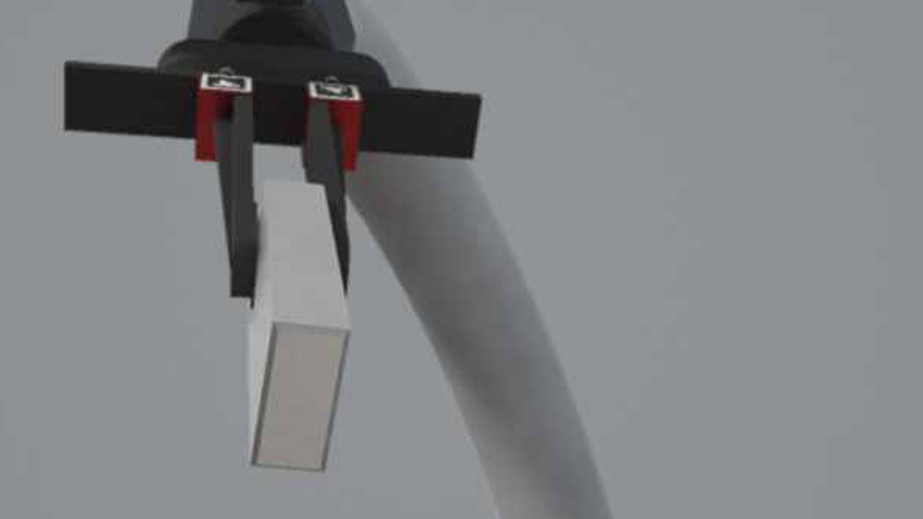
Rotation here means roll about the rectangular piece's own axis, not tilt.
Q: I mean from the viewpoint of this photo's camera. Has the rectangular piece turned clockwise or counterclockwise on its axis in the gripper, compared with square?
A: Clockwise

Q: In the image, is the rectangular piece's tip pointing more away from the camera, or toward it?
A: Toward

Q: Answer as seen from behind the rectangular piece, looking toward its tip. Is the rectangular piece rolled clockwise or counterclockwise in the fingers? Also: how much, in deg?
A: Counterclockwise, 4°

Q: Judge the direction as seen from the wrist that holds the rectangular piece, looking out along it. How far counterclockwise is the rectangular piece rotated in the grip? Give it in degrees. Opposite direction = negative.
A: 4

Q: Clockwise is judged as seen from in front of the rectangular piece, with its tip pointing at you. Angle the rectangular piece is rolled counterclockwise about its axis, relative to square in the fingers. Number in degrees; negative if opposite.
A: -4
